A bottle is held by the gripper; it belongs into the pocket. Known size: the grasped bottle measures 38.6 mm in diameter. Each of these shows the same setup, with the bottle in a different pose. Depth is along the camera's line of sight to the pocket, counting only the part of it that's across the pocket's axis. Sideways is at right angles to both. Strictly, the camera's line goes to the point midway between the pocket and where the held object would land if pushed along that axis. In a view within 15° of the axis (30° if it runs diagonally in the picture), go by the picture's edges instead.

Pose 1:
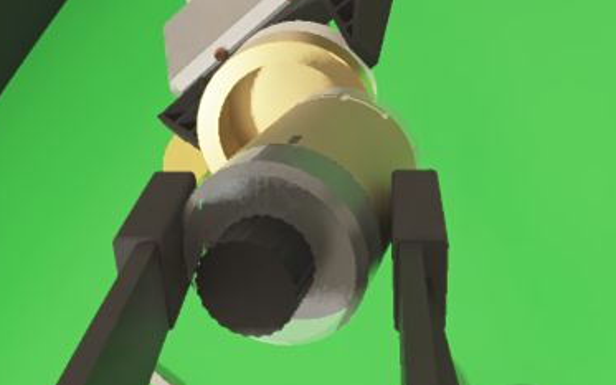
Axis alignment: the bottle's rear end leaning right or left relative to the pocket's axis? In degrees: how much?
11 deg left
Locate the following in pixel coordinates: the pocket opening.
(285, 130)
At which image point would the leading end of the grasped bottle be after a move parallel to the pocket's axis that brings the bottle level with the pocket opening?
(351, 133)
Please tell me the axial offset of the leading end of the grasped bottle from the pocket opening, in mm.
24.4

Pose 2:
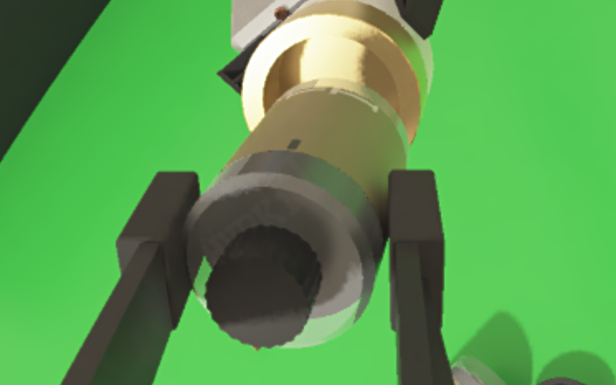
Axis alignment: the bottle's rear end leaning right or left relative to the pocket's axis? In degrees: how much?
0 deg
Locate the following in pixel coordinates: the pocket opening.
(329, 103)
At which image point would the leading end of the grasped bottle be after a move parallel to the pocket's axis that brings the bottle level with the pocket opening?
(351, 116)
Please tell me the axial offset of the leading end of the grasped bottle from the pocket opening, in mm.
24.0

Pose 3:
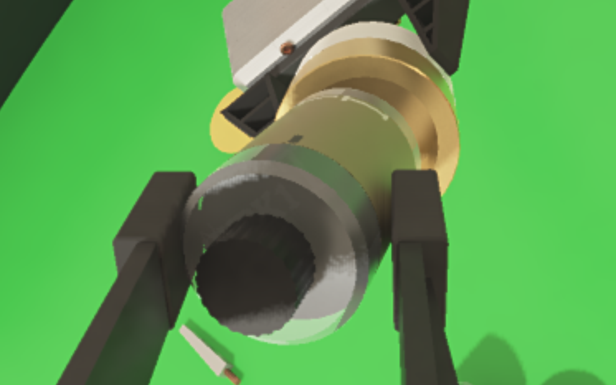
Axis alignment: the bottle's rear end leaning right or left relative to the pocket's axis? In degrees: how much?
10 deg left
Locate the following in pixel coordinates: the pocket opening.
(365, 146)
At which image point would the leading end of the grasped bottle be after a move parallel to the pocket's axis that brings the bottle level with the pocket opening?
(352, 139)
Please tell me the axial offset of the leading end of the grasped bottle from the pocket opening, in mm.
14.8

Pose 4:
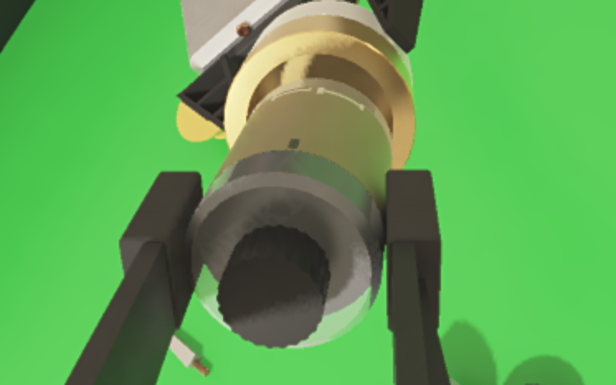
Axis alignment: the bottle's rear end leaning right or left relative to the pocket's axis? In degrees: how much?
2 deg left
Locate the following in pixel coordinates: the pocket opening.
(319, 125)
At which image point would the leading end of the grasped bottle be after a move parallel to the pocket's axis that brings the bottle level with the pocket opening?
(321, 133)
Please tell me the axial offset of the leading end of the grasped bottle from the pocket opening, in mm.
10.8

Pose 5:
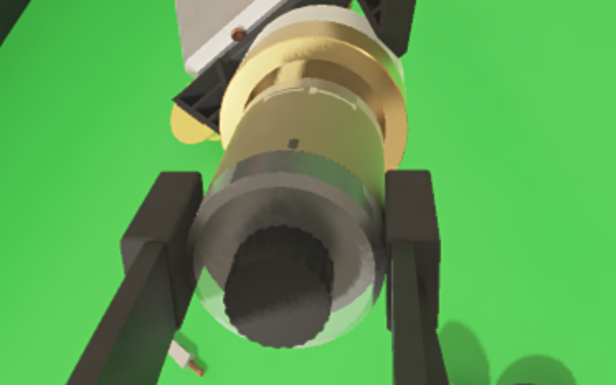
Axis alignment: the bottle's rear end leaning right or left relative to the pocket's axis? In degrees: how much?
0 deg
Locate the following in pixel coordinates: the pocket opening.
(313, 129)
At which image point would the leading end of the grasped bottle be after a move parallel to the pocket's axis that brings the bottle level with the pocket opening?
(313, 129)
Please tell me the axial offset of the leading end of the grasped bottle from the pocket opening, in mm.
13.6

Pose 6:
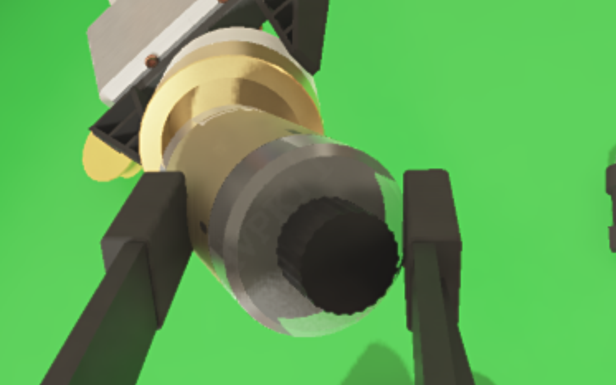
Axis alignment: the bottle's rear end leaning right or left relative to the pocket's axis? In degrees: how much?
18 deg right
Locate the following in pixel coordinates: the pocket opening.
(231, 147)
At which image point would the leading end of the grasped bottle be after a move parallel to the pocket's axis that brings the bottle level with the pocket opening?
(232, 156)
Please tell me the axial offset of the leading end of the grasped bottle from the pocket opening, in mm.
17.2

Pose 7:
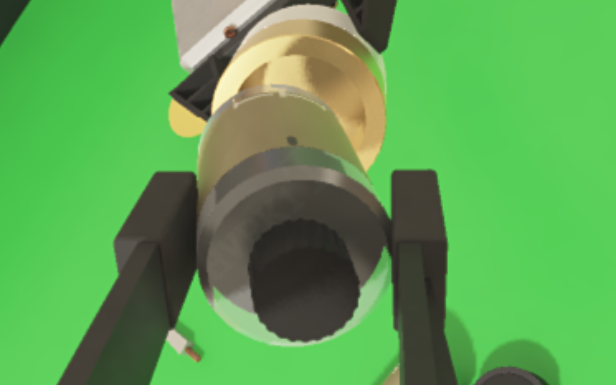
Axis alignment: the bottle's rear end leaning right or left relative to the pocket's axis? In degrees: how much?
10 deg right
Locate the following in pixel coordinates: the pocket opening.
(298, 120)
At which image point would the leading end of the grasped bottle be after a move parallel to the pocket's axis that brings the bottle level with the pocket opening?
(285, 113)
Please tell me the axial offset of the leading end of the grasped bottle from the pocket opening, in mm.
31.4

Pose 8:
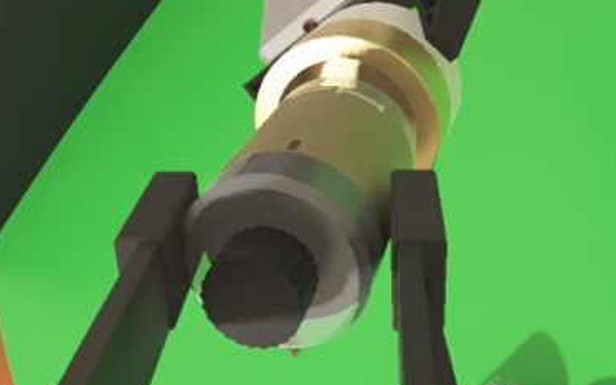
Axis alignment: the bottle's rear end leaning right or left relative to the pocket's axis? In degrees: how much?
3 deg right
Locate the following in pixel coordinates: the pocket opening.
(344, 129)
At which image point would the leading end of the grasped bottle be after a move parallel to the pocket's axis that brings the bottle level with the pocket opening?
(355, 129)
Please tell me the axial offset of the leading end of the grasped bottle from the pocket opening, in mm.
12.2
